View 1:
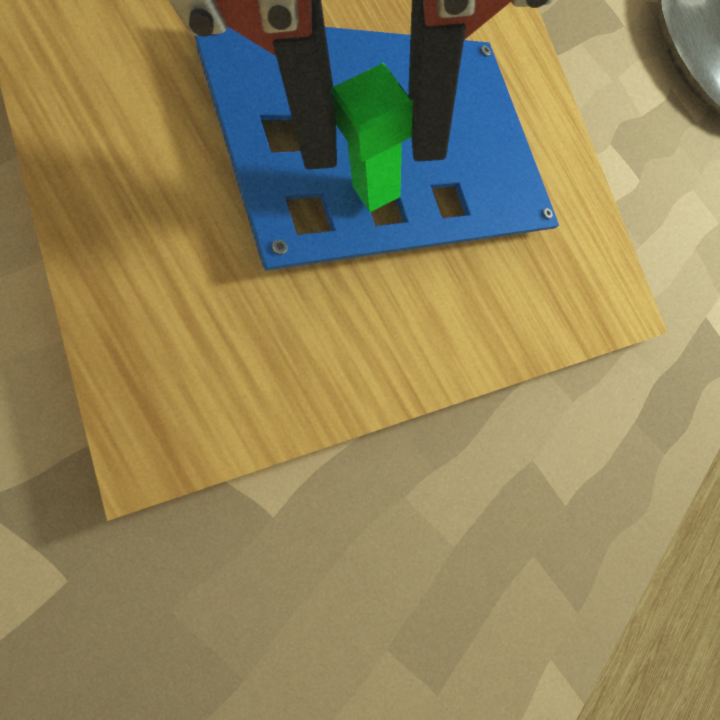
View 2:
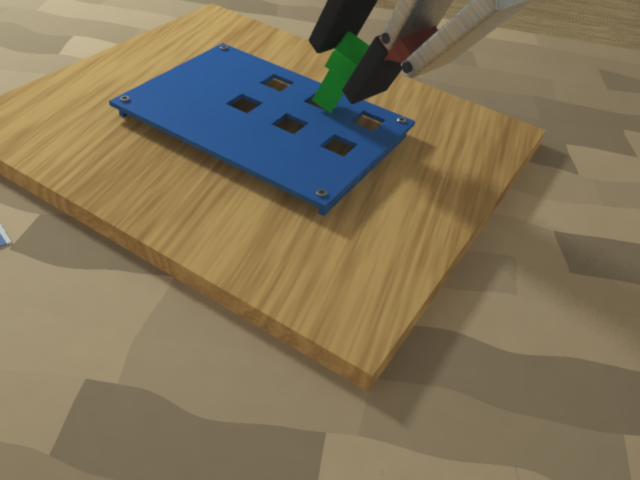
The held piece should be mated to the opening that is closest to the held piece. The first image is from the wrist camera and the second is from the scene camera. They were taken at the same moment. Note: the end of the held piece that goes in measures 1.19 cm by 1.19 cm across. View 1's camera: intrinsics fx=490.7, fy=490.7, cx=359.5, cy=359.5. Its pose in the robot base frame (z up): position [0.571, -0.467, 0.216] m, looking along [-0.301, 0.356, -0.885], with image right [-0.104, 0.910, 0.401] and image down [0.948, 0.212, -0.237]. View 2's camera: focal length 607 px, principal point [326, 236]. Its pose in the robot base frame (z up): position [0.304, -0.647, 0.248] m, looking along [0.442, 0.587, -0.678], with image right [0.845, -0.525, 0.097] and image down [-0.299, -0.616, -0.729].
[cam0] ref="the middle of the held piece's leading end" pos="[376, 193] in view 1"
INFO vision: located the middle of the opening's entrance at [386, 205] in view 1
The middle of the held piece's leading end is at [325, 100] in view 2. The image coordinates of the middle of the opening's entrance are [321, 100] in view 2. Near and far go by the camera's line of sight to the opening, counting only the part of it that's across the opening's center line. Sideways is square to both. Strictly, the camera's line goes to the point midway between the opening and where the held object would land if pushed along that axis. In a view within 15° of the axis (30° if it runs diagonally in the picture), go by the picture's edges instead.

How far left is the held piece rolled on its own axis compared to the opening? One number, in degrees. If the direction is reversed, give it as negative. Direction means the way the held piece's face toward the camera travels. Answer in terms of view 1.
-9

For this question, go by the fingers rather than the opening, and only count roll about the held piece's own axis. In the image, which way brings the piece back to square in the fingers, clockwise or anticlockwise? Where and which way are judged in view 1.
clockwise

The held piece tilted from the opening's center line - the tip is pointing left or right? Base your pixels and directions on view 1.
Right
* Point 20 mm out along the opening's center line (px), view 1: [414, 173]
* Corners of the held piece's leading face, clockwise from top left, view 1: [356, 188], [382, 175], [397, 197], [370, 211]
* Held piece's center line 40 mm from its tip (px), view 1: [371, 98]
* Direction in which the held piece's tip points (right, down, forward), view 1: [0.06, 0.29, 0.95]
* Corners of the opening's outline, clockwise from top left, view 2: [303, 101], [317, 91], [338, 100], [325, 110]
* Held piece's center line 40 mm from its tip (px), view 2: [354, 52]
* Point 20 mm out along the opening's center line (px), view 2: [325, 66]
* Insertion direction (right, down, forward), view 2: [-0.10, 0.73, 0.68]
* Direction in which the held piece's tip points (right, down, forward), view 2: [-0.34, 0.37, 0.87]
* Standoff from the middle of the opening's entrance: 3.4 mm
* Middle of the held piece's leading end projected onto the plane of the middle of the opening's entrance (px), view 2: [325, 106]
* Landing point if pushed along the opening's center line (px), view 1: [372, 198]

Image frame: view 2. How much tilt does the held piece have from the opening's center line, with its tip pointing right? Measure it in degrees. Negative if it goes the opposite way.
-16
